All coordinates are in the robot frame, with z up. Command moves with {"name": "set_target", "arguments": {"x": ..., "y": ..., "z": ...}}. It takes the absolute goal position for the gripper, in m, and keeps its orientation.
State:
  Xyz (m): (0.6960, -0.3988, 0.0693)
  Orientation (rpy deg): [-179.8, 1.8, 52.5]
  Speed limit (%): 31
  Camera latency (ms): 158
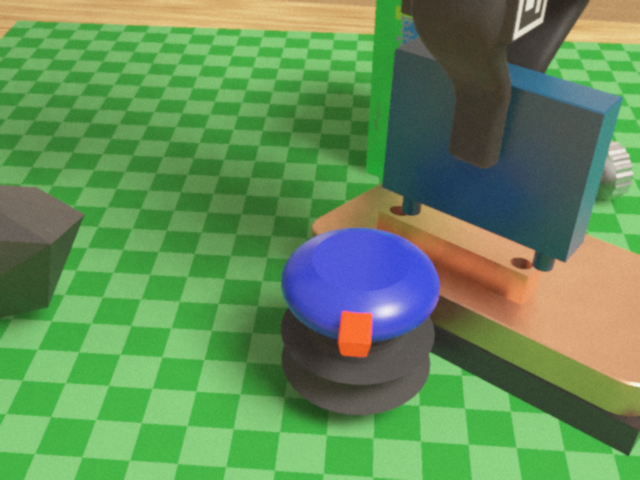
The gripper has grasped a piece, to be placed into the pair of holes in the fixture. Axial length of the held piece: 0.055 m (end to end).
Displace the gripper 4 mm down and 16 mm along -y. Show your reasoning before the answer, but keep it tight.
Now at (0.6960, -0.3988, 0.0693)
Move by (0.0000, -0.0160, -0.0040)
x: 0.6960 + 0.0000 = 0.6960
y: -0.3988 - 0.0160 = -0.4148
z: 0.0693 - 0.0040 = 0.0653
So: {"name": "set_target", "arguments": {"x": 0.6960, "y": -0.4148, "z": 0.0653}}
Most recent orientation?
[-179.8, 1.8, 52.5]
